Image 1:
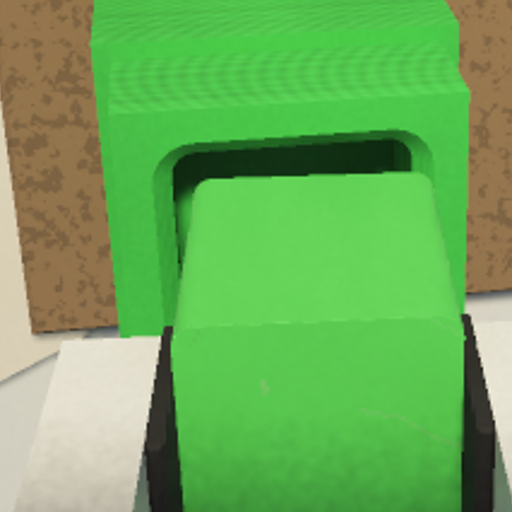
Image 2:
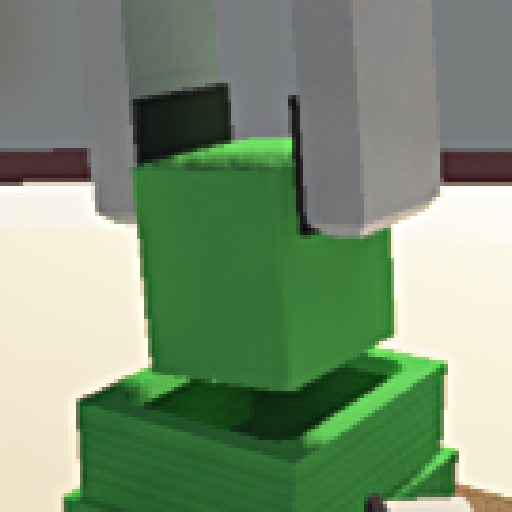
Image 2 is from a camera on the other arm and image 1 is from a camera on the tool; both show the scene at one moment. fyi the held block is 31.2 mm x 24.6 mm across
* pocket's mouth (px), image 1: (299, 287)
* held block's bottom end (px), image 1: (318, 308)
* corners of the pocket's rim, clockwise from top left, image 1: (170, 162), (415, 145), (414, 397), (190, 421)
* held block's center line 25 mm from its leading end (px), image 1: (322, 447)
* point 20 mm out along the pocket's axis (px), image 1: (320, 391)
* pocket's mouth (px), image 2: (268, 380)
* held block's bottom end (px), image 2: (277, 351)
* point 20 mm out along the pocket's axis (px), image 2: (268, 250)
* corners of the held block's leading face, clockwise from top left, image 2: (144, 372), (266, 318), (401, 332), (289, 392)
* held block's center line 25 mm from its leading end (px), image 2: (264, 182)
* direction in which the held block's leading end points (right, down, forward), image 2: [0.08, 0.96, 0.28]
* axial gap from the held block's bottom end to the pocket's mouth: 5 mm
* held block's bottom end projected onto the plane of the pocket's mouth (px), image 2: (276, 382)
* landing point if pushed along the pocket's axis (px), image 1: (313, 285)
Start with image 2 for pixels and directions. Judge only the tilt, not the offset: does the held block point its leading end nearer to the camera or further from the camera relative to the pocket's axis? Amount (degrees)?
nearer, 4°
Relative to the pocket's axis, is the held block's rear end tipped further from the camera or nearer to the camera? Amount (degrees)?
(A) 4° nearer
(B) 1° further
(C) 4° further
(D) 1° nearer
C
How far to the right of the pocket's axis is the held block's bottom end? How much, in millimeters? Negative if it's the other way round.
1
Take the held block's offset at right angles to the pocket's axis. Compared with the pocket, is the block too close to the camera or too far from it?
Too close
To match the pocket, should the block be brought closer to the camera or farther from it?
Farther
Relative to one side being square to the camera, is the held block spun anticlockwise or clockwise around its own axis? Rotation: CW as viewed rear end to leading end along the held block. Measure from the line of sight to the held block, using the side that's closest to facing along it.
clockwise
